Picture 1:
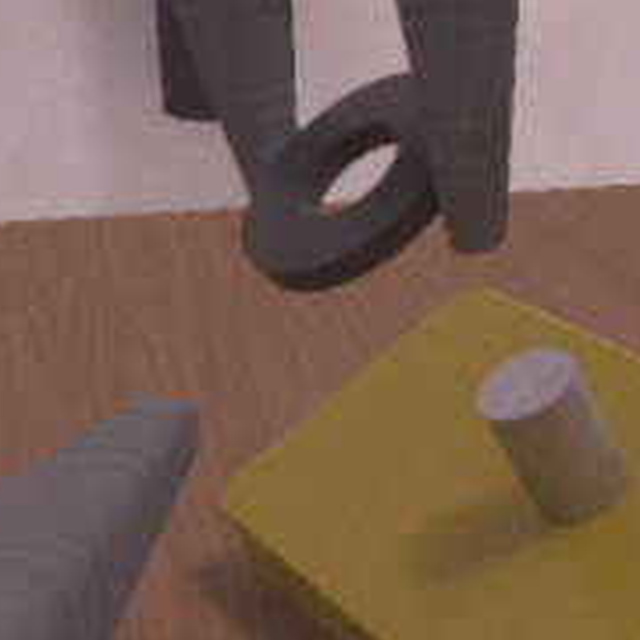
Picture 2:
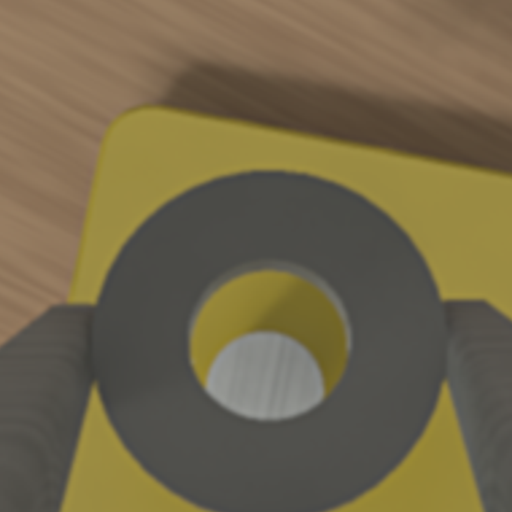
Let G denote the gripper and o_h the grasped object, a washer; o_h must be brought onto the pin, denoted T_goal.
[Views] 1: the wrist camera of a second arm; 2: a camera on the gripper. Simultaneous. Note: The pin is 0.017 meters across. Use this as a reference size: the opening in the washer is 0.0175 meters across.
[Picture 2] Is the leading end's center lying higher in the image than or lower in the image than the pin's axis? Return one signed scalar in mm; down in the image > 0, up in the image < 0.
-6.4
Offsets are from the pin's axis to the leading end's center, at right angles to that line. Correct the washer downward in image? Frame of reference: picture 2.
Yes
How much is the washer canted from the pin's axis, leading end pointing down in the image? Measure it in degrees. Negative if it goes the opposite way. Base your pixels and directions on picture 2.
11
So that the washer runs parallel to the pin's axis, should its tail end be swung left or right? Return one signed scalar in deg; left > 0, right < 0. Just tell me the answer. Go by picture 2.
1
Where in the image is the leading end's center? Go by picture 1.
[367, 190]
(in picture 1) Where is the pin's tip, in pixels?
[524, 383]
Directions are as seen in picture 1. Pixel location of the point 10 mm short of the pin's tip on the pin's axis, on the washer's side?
[499, 337]
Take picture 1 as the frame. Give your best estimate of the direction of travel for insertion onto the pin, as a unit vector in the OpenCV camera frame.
[0.38, 0.75, 0.54]
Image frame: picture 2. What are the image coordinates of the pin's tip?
[264, 390]
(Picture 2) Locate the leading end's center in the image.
[269, 346]
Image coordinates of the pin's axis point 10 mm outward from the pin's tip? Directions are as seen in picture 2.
[262, 393]
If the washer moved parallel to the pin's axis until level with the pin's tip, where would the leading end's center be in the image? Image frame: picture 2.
[278, 346]
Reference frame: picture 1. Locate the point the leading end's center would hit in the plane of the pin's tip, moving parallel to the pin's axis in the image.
[492, 408]
